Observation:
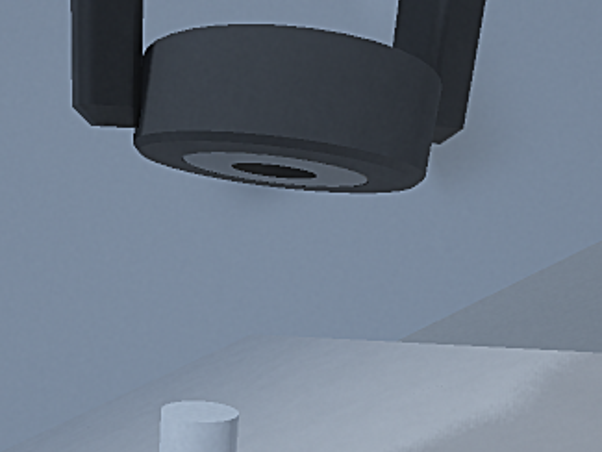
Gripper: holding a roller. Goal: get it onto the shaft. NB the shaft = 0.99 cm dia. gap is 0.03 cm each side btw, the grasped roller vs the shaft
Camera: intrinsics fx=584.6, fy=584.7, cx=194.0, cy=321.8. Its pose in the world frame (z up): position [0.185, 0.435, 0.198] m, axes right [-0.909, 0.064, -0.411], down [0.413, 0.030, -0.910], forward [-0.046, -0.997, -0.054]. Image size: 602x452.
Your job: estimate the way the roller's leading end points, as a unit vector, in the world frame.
[0.52, -0.11, -0.85]
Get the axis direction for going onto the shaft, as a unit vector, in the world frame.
[0.45, -0.09, -0.89]
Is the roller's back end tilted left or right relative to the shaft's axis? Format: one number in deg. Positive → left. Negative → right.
-5.0
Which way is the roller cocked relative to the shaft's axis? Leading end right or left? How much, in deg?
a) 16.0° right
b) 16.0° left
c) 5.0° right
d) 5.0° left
d
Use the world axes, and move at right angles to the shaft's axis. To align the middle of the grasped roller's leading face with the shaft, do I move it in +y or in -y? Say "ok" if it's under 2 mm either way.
ok
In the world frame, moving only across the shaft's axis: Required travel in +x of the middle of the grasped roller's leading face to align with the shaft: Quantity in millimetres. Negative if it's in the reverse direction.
6.8
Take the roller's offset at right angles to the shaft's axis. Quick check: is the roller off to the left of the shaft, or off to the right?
It's off to the right.
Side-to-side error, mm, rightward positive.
7.5 mm
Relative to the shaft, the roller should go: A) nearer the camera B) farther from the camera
A
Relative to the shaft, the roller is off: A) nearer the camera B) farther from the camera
B
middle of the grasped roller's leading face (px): [273, 171]
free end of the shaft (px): [200, 410]
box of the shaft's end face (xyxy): [161, 401, 238, 422]
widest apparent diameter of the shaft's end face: 78 px
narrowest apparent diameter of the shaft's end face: 21 px
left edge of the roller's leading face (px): [134, 153]
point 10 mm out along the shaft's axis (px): [203, 333]
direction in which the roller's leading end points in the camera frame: [-0.13, 0.98, 0.13]
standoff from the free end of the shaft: 30.4 mm
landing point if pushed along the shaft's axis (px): [258, 411]
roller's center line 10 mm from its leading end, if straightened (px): [279, 86]
